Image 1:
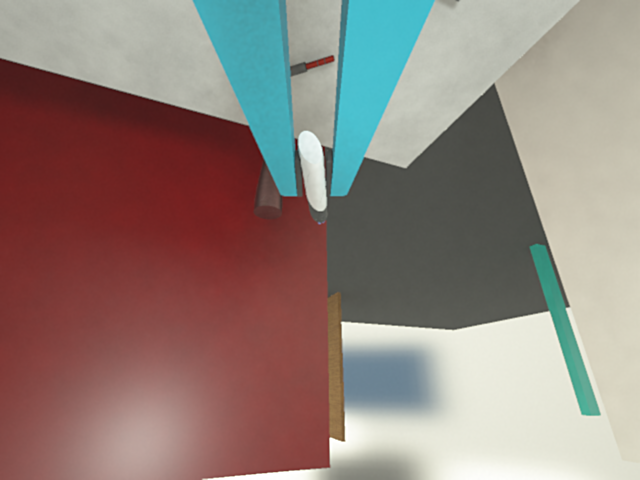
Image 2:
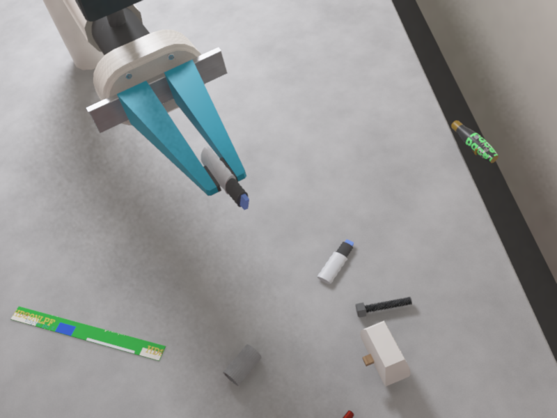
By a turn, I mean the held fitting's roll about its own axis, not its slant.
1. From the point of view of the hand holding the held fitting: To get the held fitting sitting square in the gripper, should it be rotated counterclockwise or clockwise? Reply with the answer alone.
clockwise

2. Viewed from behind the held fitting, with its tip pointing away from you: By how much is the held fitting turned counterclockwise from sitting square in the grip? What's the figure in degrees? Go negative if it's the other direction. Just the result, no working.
17

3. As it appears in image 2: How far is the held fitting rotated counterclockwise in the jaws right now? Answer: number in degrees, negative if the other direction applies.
-17
